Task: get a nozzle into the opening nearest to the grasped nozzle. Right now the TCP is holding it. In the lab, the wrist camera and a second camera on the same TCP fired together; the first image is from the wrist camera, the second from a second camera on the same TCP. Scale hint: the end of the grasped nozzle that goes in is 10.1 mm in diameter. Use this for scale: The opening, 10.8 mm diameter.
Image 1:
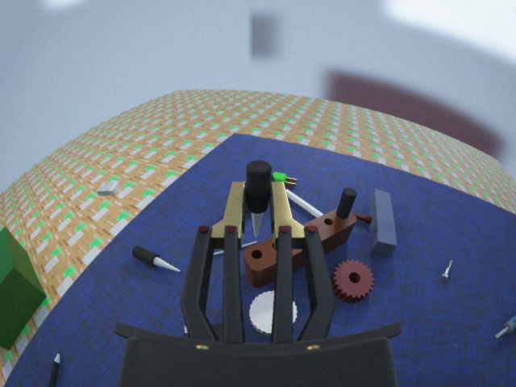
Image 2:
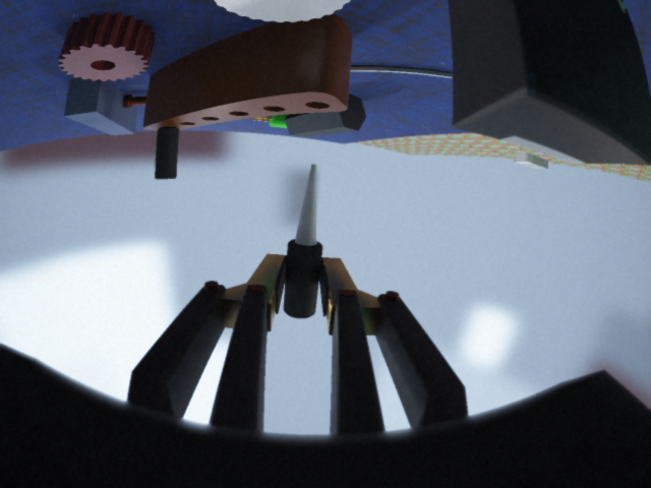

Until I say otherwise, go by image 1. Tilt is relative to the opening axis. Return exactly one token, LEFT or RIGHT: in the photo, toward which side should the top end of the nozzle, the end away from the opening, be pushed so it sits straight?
LEFT
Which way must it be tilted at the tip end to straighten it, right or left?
right
